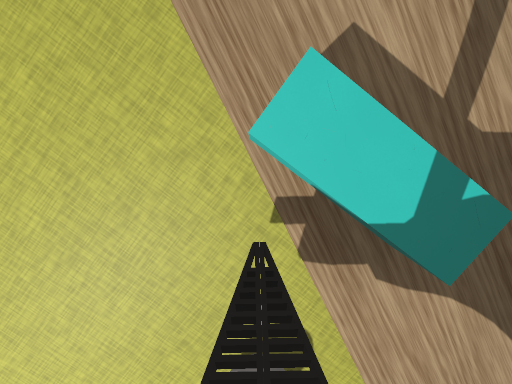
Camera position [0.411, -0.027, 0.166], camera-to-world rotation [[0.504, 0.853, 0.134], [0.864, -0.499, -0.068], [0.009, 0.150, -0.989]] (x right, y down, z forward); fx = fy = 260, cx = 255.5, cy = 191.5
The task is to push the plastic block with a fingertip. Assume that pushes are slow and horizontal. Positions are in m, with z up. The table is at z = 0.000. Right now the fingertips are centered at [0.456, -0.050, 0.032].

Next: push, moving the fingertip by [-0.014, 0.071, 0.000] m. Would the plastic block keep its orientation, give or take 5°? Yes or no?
No
